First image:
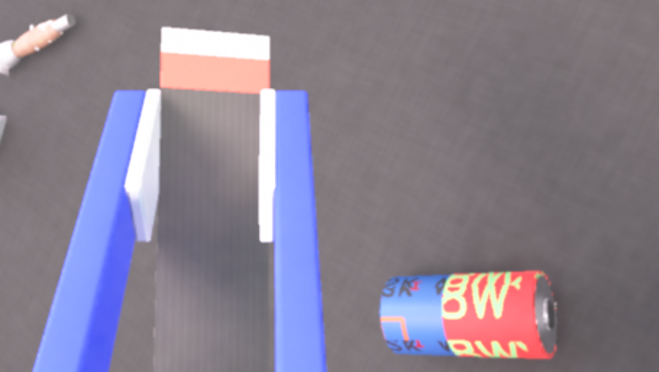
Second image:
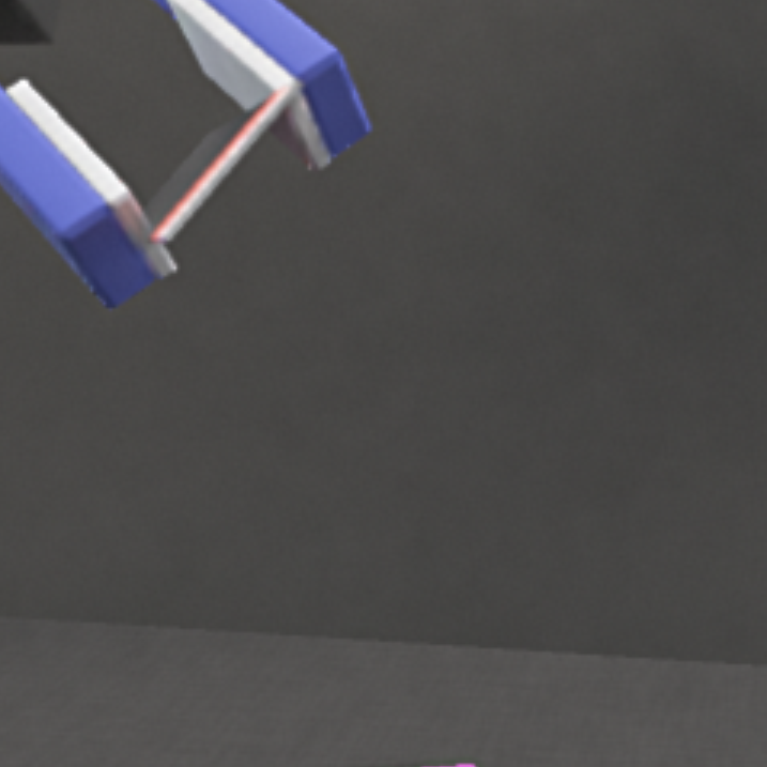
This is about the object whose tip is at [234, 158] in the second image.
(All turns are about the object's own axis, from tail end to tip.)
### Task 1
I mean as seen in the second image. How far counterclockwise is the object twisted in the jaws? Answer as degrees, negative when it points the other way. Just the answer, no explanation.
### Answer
15
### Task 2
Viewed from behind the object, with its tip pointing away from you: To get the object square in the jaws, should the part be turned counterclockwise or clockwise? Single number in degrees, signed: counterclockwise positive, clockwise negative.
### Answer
15
